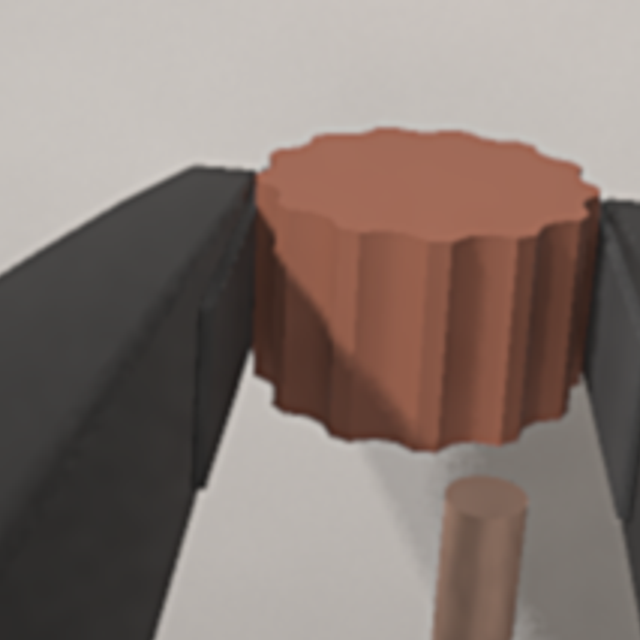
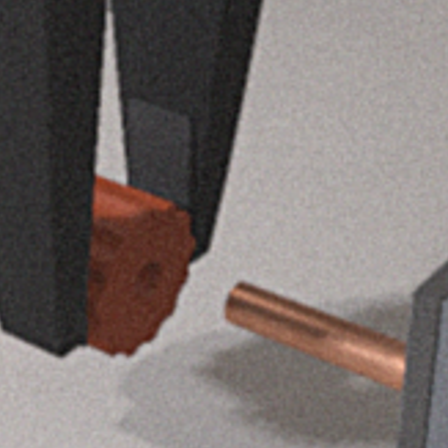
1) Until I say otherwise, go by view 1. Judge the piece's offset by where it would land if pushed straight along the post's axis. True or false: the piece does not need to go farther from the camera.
False
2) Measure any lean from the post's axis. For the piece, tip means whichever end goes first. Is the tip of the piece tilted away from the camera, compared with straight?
Yes
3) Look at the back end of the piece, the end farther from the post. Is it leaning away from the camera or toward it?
Toward it
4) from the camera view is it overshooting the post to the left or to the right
to the left
